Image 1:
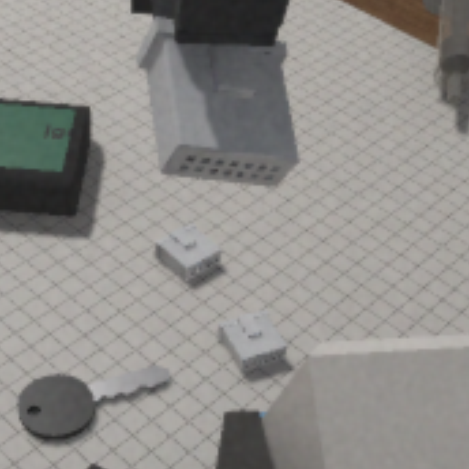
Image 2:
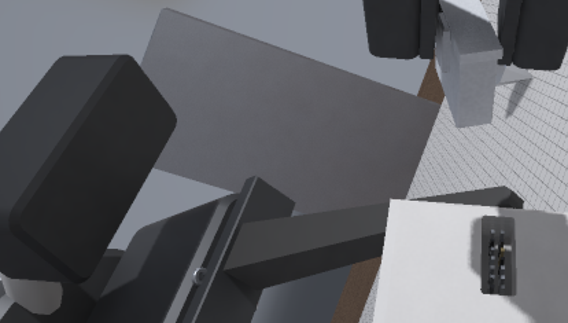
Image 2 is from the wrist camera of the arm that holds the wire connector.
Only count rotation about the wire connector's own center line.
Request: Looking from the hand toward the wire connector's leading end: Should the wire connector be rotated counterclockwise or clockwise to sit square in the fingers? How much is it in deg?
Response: 17 deg clockwise

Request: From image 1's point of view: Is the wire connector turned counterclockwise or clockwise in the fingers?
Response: clockwise
